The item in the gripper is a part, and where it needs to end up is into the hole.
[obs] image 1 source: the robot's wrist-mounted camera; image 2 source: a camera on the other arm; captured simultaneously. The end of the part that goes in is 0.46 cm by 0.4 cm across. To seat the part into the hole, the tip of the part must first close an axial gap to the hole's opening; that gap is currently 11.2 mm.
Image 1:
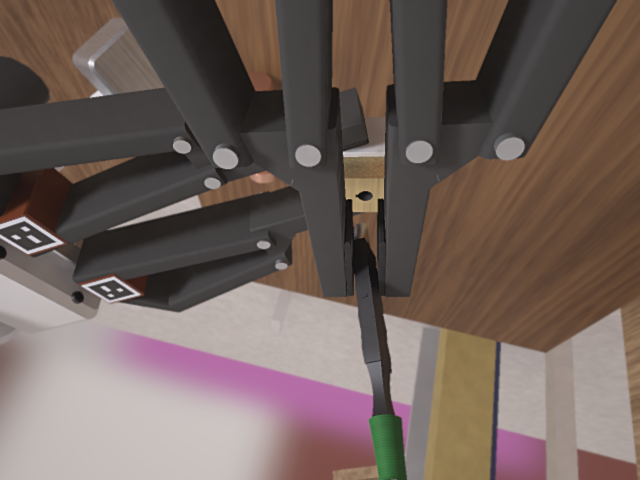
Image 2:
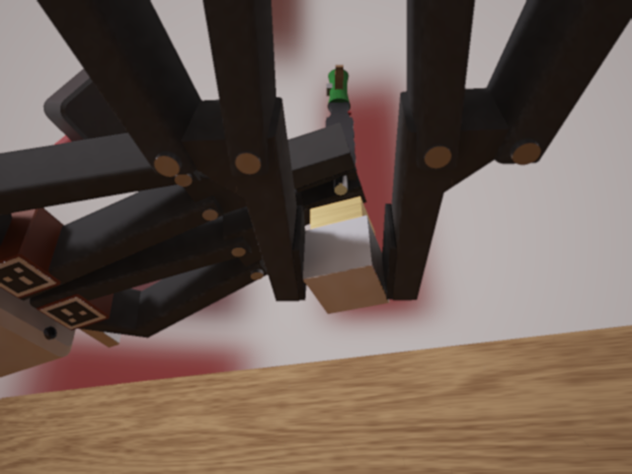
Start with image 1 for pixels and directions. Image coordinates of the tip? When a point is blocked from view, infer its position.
[360, 227]

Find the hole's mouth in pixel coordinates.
[365, 196]

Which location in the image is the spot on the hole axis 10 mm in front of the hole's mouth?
[365, 223]

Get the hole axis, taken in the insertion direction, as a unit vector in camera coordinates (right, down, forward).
[0.06, -0.82, 0.57]

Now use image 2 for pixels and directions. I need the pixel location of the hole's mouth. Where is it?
[343, 220]

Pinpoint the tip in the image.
[340, 190]

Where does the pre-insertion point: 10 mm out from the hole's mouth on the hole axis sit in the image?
[342, 195]

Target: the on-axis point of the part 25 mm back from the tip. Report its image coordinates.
[339, 143]

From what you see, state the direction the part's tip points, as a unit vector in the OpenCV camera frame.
[-0.03, 0.72, -0.70]

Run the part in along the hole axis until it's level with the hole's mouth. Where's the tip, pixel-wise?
[342, 217]

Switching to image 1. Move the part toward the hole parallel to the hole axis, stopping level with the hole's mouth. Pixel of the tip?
[360, 196]

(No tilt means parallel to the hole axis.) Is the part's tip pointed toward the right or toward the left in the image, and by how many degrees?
Toward the left, 6°

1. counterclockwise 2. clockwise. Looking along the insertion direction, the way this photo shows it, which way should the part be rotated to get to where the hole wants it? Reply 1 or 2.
2

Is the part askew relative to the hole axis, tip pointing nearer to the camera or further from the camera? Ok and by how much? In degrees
0°

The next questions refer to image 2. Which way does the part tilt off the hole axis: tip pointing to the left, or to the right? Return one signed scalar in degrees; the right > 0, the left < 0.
-1

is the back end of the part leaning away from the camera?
yes

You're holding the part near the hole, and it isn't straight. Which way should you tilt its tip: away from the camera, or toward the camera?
away
